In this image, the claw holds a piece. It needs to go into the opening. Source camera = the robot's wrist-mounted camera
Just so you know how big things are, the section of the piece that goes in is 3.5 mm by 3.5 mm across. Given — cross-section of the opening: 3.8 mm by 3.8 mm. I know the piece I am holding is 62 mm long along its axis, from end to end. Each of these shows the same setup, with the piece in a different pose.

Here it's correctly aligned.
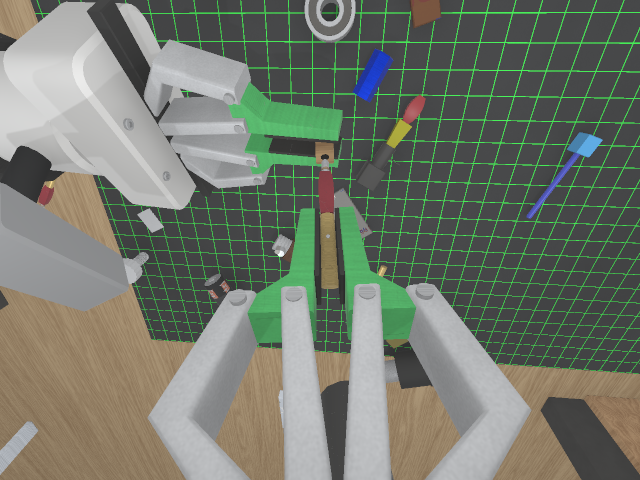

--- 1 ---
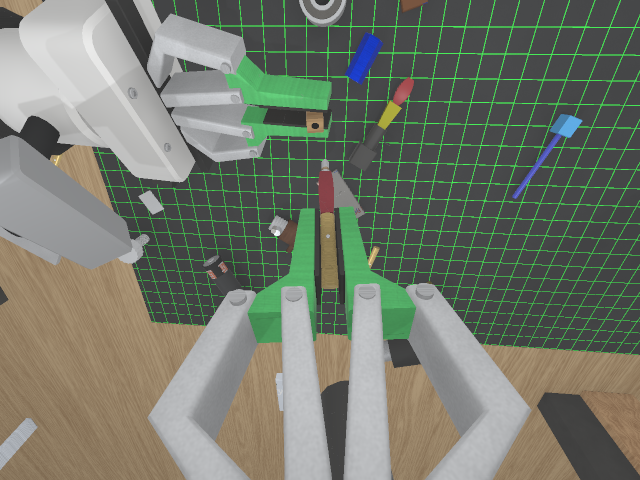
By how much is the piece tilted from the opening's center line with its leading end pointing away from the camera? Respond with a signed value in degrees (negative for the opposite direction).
0
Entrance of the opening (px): [315, 126]

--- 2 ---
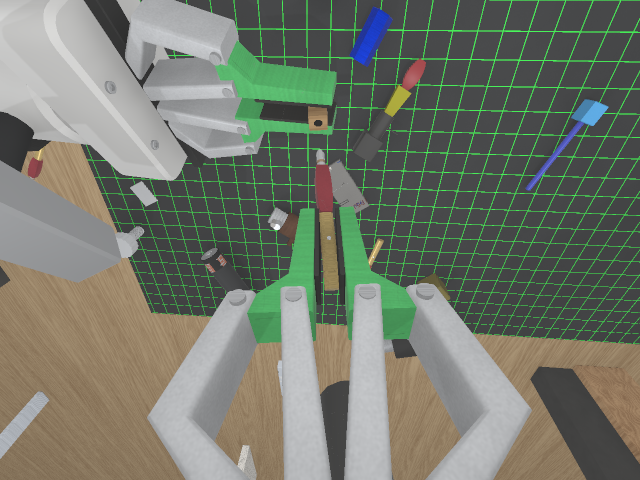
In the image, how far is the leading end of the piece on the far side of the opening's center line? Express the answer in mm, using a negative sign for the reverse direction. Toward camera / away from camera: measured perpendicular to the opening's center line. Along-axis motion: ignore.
4.4
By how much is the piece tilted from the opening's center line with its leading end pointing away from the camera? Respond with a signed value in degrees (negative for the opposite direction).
-6
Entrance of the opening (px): [318, 123]

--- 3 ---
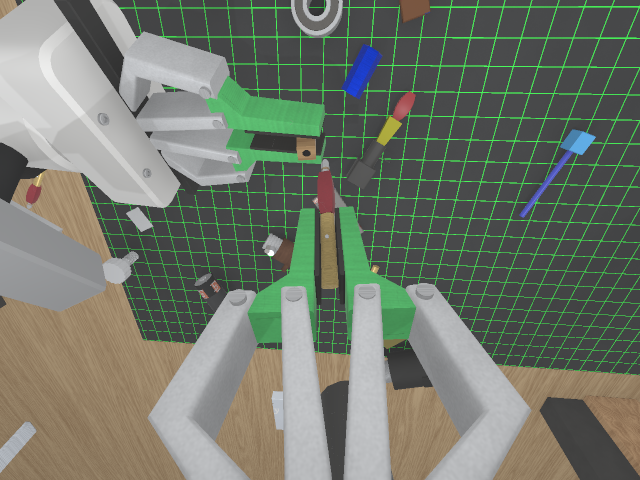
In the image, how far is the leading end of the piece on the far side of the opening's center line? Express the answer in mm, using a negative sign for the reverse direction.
3.7
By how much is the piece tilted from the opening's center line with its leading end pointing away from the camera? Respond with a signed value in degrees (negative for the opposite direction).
0
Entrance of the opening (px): [306, 153]

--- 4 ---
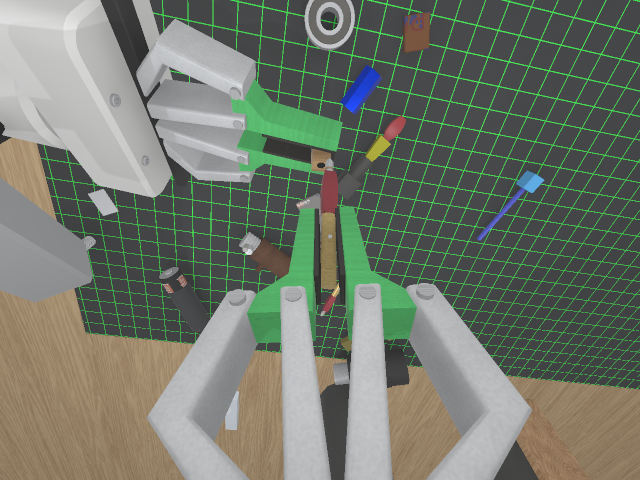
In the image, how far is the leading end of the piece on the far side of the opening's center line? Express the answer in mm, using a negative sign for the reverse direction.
-3.7
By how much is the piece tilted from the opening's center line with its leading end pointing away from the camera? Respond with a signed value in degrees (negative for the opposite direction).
0
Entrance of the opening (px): [321, 165]

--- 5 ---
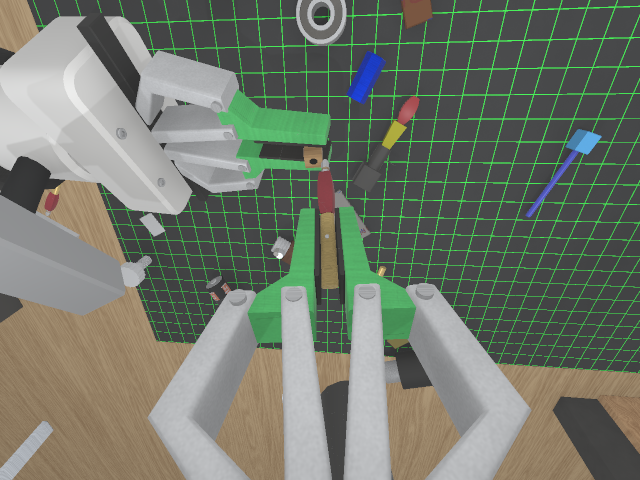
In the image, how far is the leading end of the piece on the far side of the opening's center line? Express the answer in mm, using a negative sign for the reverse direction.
-2.1
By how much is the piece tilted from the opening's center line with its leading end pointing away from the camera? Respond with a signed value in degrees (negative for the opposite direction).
0
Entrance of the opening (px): [313, 161]

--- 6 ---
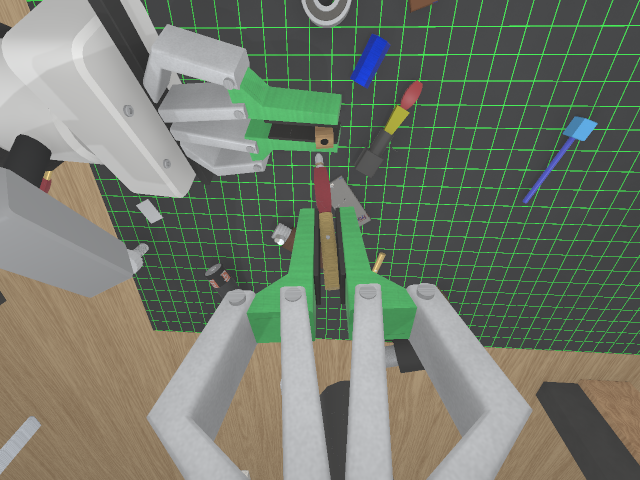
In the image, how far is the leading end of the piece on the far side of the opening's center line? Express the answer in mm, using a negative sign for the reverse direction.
-1.6
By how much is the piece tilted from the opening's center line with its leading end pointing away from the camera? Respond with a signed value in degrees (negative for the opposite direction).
-5
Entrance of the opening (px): [324, 141]
